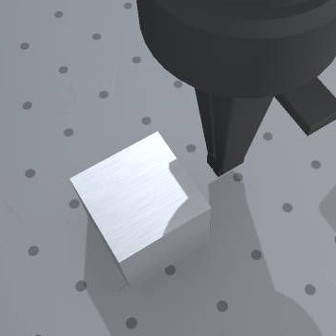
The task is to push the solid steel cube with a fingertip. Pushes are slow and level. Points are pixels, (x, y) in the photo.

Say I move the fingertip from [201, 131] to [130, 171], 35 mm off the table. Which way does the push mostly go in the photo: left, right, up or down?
left

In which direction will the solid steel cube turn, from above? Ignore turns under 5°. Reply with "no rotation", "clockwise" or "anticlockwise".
anticlockwise
